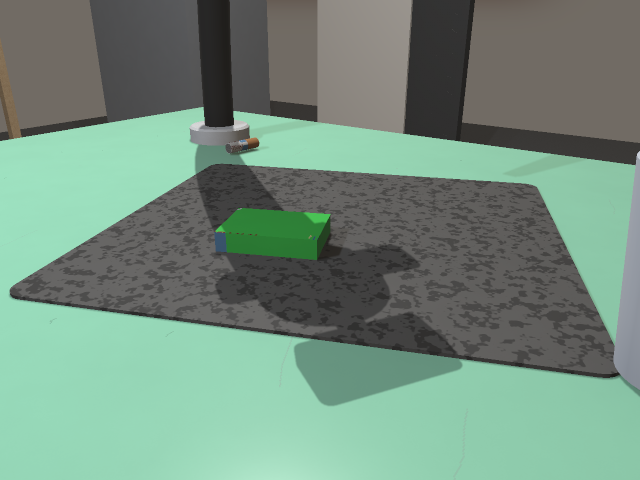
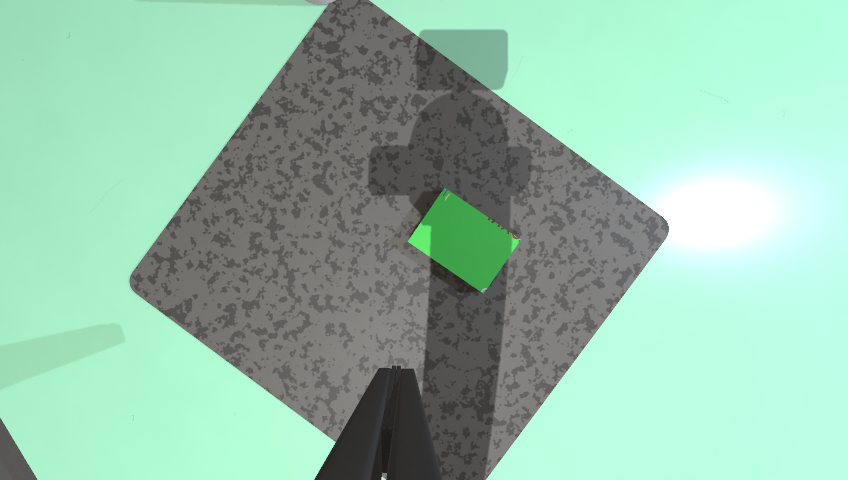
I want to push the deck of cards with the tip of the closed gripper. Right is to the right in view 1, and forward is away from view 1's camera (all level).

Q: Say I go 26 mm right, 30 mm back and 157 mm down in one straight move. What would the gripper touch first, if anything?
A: Nothing
